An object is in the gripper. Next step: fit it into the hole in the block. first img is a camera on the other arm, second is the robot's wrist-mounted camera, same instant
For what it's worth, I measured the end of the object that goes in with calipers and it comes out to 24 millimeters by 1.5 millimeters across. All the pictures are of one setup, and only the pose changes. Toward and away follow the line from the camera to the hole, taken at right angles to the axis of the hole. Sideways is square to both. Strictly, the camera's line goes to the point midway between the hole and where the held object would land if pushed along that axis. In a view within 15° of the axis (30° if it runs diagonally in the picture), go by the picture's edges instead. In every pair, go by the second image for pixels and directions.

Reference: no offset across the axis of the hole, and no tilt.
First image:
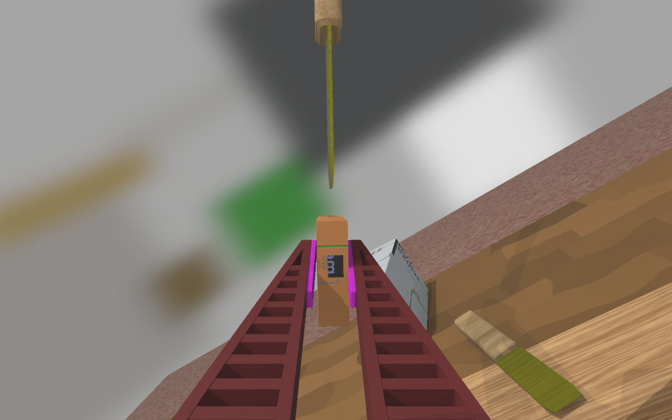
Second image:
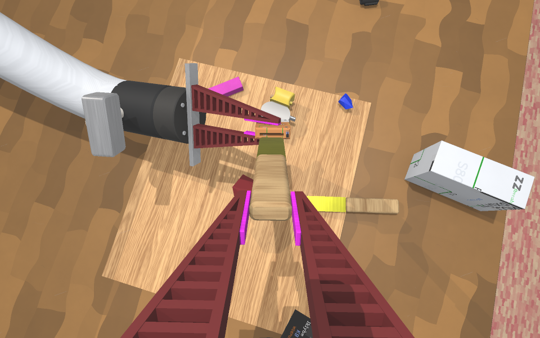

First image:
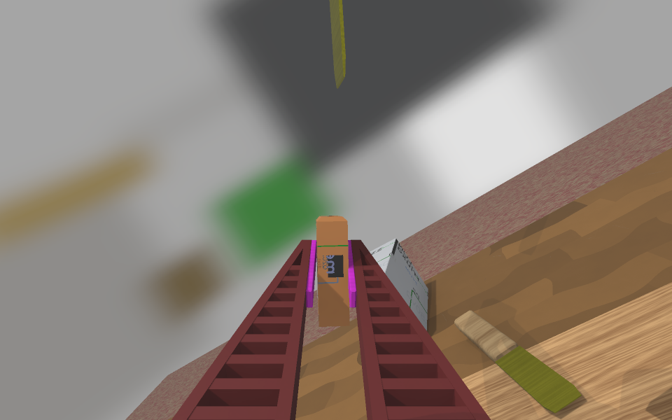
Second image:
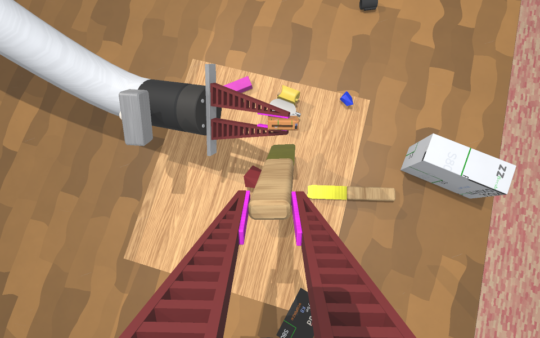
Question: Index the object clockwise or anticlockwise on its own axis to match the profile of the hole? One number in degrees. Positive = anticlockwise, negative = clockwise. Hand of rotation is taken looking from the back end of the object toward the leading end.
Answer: -4
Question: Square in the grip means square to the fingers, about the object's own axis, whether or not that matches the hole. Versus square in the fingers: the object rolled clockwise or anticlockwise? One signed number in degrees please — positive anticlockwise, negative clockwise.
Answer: +4
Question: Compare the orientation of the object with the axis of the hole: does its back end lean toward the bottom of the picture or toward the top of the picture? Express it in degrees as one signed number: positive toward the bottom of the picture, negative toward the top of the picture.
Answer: -3
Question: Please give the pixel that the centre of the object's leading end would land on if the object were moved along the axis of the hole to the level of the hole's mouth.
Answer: [282, 130]
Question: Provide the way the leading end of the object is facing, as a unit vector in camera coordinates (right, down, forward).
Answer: [0.11, -0.31, 0.94]

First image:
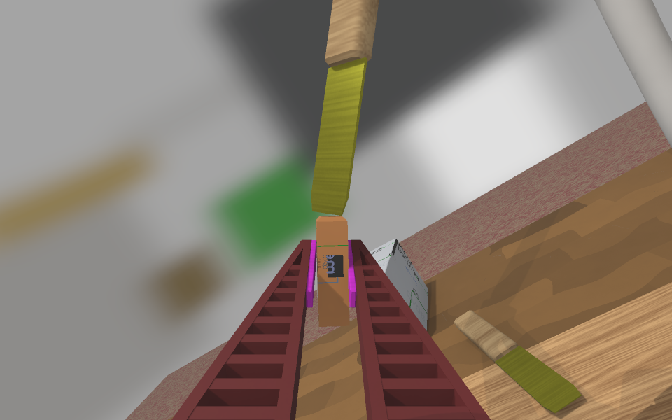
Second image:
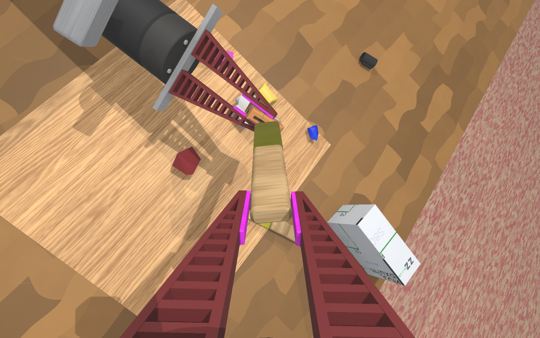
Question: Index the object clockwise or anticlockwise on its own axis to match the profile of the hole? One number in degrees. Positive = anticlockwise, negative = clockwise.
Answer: -39
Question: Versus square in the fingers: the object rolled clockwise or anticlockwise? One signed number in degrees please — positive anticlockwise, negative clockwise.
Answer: +7
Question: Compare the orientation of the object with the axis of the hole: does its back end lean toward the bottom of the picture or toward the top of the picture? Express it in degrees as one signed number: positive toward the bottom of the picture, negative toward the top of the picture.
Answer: +7
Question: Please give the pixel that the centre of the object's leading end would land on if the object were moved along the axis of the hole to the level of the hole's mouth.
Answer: [266, 122]
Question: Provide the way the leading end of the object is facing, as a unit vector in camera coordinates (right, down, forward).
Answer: [-0.01, -0.47, 0.88]

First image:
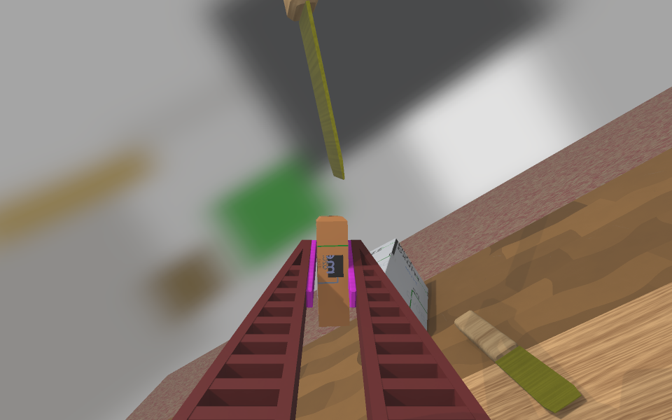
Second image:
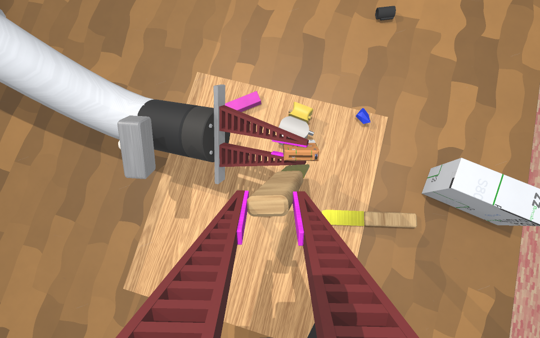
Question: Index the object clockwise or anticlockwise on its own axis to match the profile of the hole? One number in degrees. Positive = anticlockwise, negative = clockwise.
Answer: -7
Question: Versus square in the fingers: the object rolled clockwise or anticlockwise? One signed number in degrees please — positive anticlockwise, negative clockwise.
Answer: +6
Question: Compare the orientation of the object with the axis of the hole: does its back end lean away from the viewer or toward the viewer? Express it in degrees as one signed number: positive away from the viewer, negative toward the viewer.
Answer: -15
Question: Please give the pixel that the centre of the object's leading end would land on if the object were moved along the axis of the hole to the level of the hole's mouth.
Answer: [297, 159]
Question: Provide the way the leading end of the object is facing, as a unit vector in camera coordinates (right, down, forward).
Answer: [0.22, -0.15, 0.96]

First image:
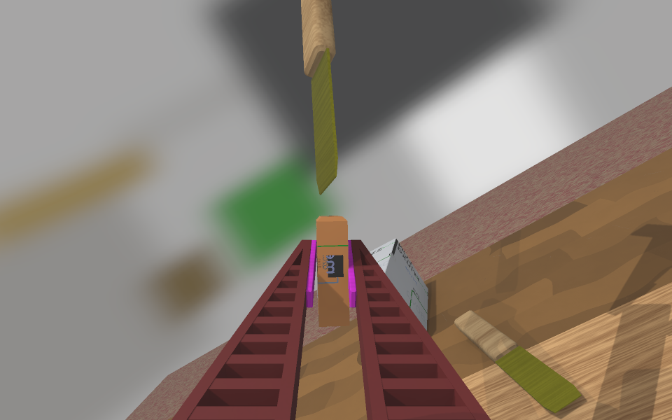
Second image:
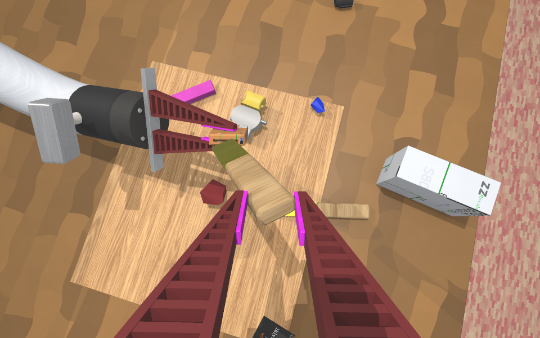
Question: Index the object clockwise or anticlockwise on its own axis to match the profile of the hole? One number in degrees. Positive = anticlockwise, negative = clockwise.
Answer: -19
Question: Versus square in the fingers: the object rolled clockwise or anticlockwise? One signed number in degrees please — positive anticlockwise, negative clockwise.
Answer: +19
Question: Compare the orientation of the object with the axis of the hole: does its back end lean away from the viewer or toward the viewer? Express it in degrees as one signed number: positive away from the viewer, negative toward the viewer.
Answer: -12
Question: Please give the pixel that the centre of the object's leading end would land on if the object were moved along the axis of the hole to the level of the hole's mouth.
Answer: [223, 139]
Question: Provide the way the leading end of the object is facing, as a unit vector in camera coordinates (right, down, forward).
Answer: [-0.34, -0.32, 0.89]
